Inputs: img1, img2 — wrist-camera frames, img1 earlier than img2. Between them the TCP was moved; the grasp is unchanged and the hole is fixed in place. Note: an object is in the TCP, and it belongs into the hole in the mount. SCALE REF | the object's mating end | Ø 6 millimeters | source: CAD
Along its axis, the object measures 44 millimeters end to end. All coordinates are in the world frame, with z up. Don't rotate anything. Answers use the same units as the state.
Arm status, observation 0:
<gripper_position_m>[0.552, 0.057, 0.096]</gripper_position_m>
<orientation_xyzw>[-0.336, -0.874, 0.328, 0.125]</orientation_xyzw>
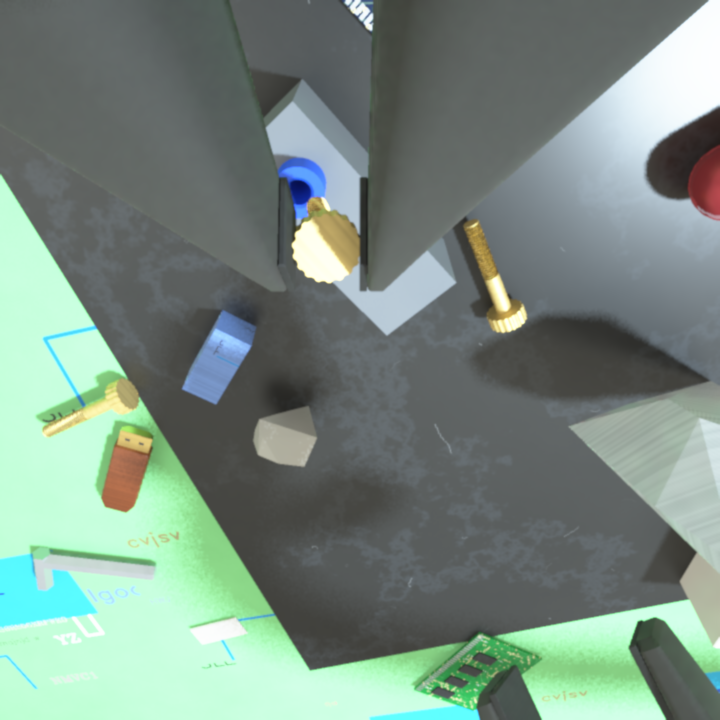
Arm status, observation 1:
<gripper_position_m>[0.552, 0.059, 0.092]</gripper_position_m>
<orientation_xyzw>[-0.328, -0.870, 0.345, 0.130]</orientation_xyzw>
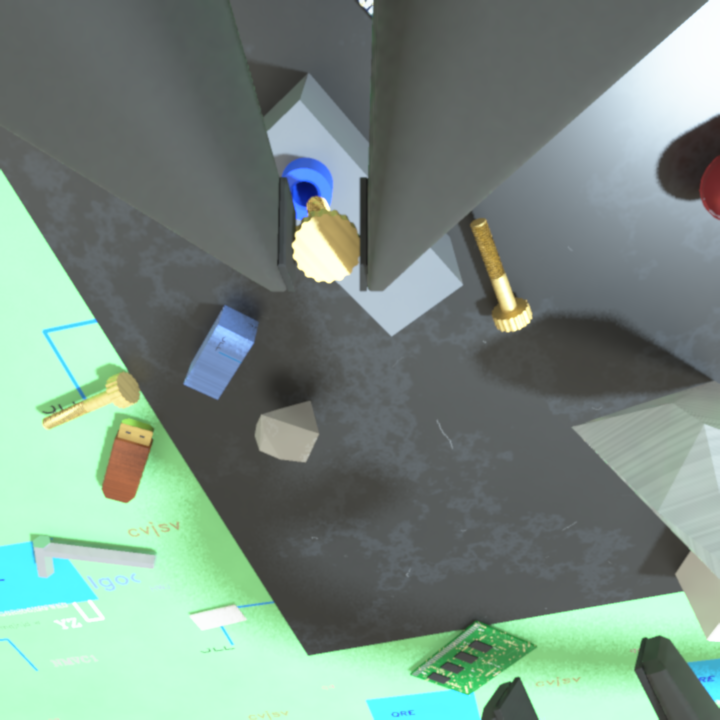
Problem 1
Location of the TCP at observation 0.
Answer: [0.552, 0.057, 0.096]
